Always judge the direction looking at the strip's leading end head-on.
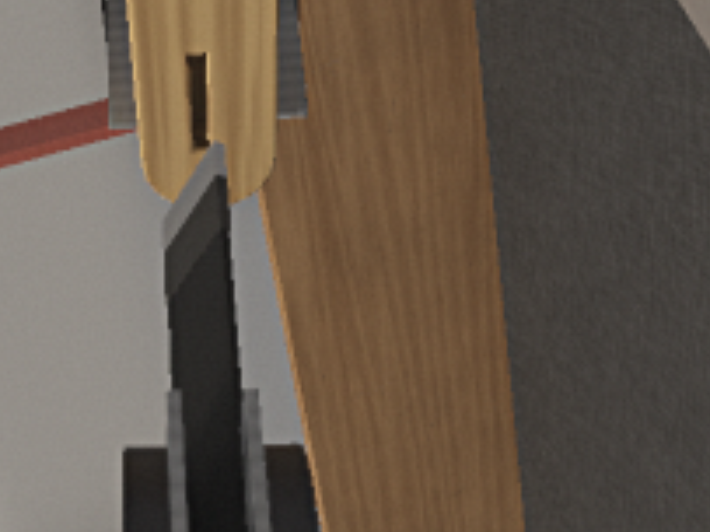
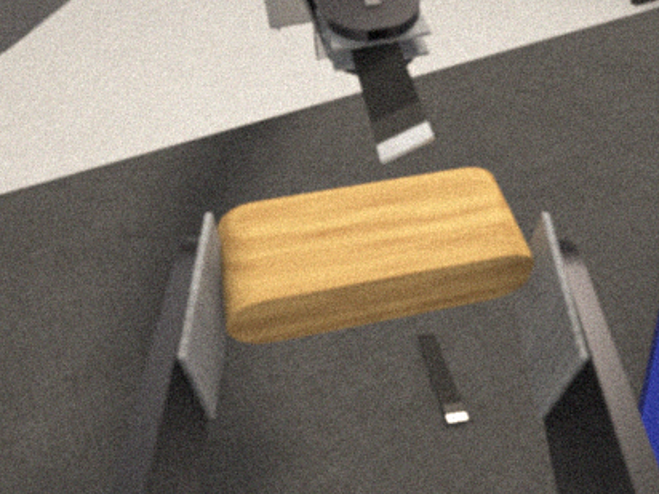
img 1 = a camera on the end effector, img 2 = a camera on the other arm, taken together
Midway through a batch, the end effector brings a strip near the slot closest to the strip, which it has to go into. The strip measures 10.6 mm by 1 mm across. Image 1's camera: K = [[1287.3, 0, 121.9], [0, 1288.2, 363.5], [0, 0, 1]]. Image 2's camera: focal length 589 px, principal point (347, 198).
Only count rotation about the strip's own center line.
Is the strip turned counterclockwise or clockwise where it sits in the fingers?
counterclockwise
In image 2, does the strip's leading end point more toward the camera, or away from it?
toward
